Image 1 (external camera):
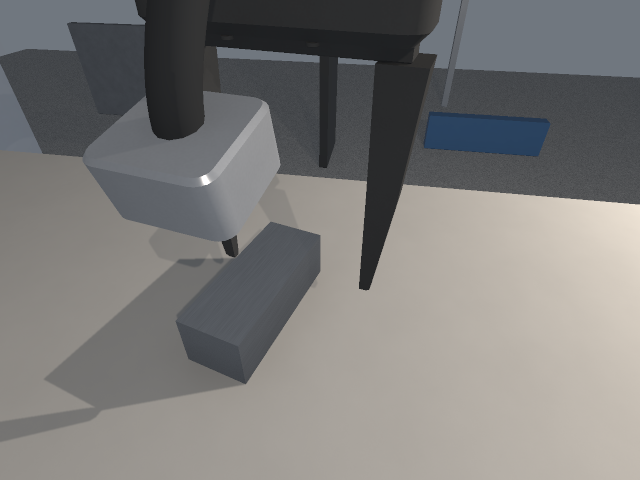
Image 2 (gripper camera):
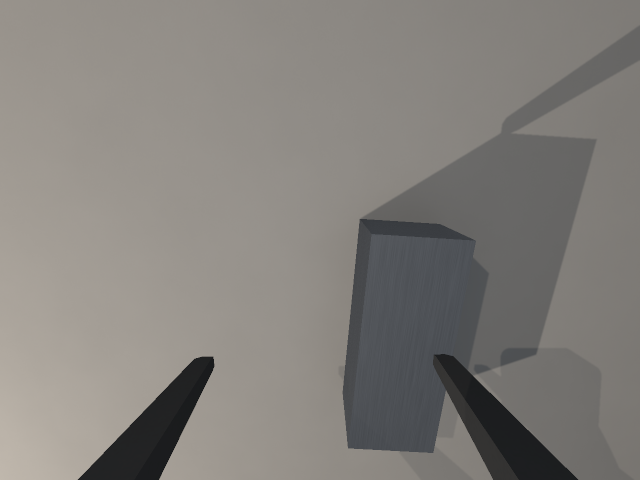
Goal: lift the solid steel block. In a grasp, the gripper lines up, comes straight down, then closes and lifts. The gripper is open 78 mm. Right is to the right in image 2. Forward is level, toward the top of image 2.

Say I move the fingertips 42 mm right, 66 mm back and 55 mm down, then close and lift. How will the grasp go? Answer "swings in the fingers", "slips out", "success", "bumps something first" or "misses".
swings in the fingers

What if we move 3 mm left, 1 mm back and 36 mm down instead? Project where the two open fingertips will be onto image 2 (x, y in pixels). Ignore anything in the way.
(234, 314) and (397, 312)

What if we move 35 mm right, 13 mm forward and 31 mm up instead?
(309, 398) and (637, 395)
